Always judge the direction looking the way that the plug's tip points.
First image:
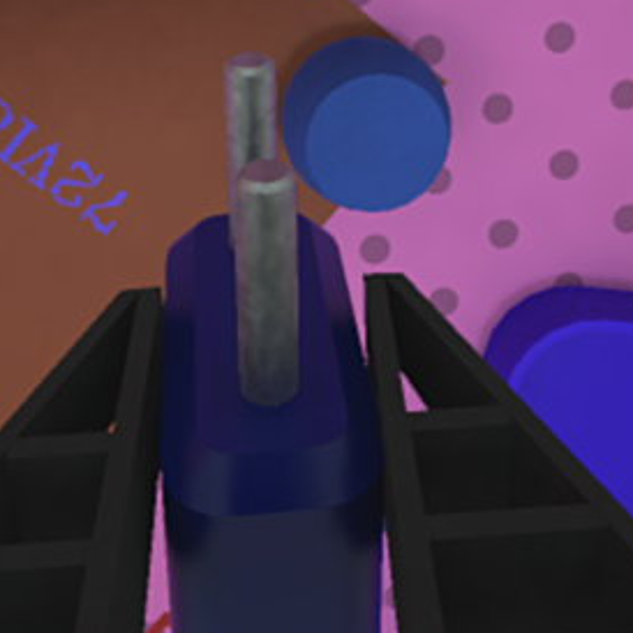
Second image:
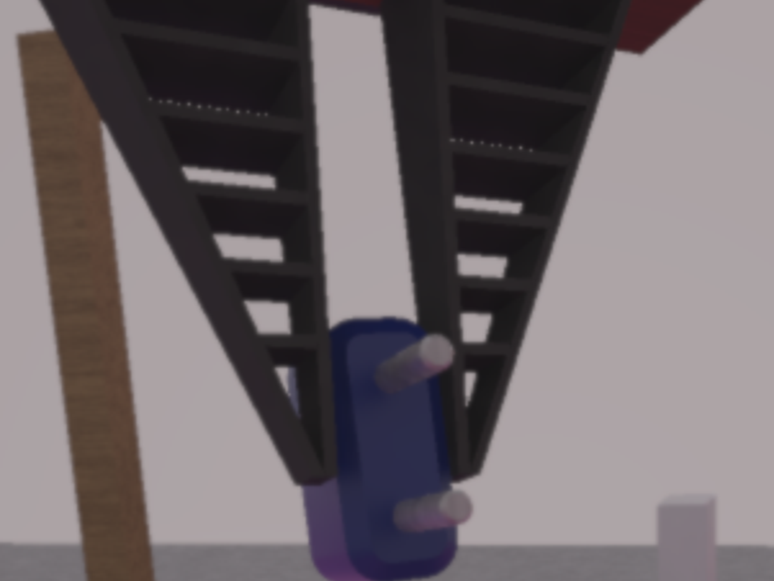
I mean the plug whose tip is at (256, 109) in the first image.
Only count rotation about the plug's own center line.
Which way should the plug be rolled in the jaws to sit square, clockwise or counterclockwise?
Counterclockwise
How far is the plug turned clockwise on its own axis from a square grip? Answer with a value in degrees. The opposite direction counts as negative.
+4
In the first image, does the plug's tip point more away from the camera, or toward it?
Toward
